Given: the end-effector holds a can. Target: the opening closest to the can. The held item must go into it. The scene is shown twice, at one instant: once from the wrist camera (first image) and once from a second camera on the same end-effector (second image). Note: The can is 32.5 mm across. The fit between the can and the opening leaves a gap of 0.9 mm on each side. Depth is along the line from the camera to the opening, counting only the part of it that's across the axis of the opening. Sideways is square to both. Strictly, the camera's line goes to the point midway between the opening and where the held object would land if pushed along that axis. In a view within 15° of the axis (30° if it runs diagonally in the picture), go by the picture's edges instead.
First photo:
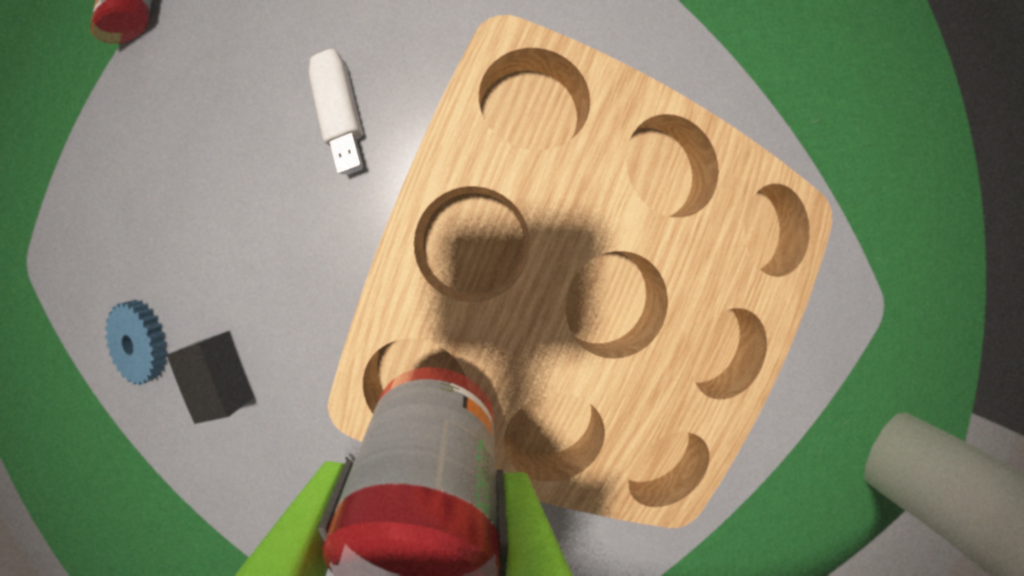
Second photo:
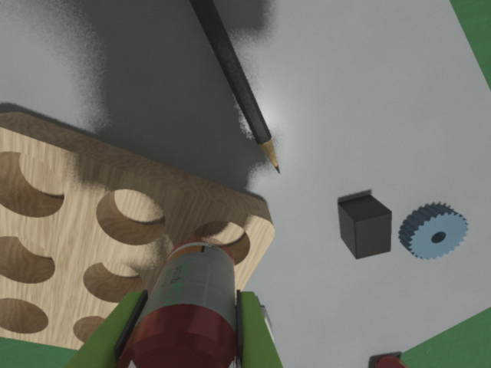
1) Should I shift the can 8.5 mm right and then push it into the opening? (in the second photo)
Not yet. Swing the can's back end 10° farther from the camera, pivoting on its leading end. Then make that move, and guide it straight in.
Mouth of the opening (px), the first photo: [414, 390]
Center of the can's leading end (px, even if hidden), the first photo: [436, 413]
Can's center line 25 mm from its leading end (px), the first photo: [425, 475]
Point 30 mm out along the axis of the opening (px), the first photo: [395, 435]
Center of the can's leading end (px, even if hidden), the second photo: [201, 263]
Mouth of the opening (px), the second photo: [220, 246]
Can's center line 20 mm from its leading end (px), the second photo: [195, 292]
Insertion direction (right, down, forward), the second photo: [-0.05, -0.41, 0.91]
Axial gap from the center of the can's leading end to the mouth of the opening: 14.0 mm
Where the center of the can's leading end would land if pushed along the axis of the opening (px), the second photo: [205, 244]
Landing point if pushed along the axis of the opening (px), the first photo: [440, 394]
